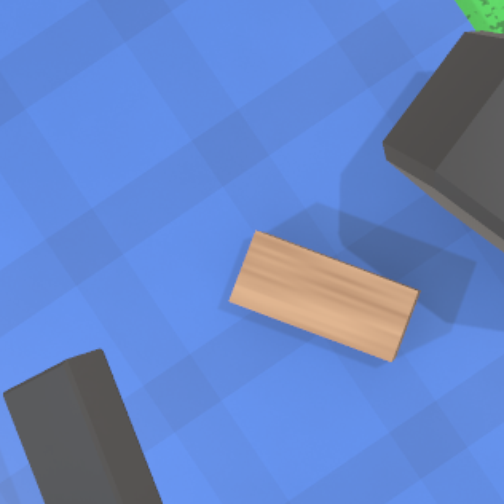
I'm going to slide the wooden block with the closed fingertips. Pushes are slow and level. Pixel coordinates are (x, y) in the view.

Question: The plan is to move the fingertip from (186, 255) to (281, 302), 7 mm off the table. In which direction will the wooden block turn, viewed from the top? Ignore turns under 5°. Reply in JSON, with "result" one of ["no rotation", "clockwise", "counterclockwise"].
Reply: {"result": "counterclockwise"}
